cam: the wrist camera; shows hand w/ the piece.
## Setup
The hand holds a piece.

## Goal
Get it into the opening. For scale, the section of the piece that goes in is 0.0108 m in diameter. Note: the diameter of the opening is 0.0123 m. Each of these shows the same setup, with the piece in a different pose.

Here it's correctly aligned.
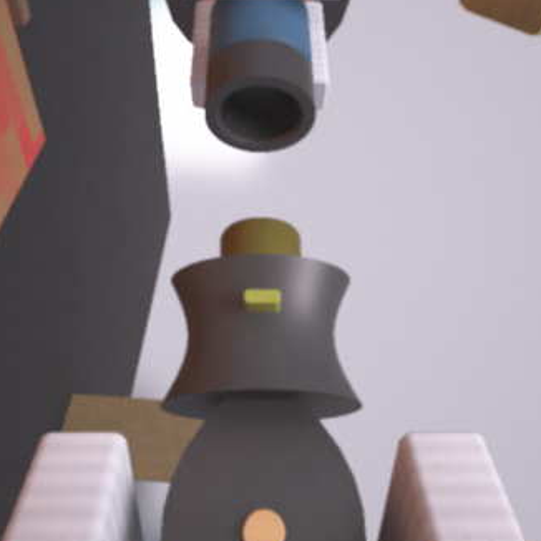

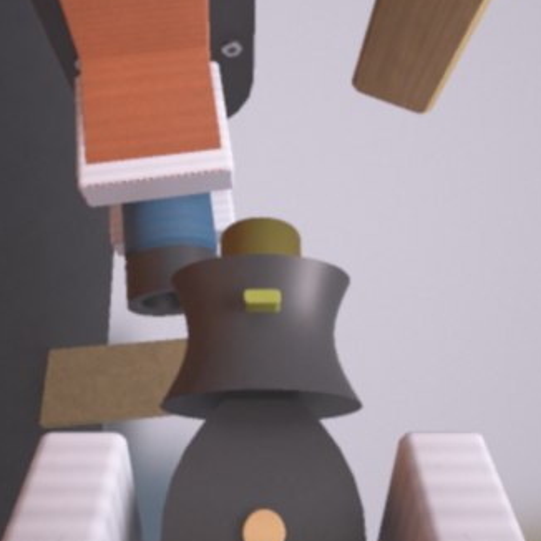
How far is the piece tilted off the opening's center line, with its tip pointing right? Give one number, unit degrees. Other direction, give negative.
9

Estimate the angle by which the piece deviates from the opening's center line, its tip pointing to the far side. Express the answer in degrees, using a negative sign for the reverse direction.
8

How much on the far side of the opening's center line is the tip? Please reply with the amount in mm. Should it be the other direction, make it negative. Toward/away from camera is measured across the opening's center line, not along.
-29.0
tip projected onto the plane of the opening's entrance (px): [259, 229]

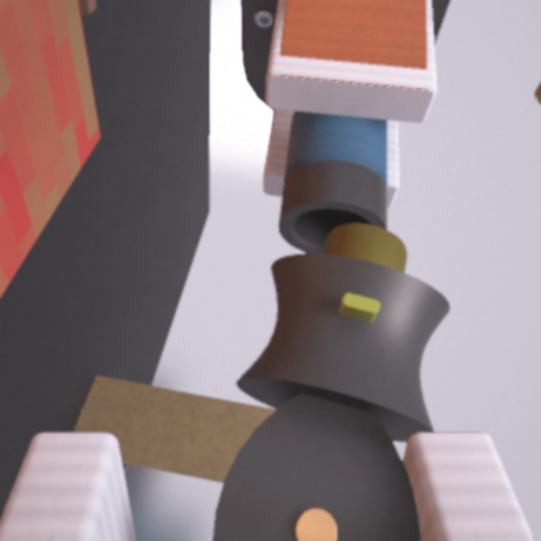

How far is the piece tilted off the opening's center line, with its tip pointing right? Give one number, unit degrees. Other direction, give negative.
9

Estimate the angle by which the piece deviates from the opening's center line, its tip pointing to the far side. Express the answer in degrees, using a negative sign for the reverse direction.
1

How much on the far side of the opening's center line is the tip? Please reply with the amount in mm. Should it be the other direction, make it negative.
-11.6
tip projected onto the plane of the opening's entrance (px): [368, 191]
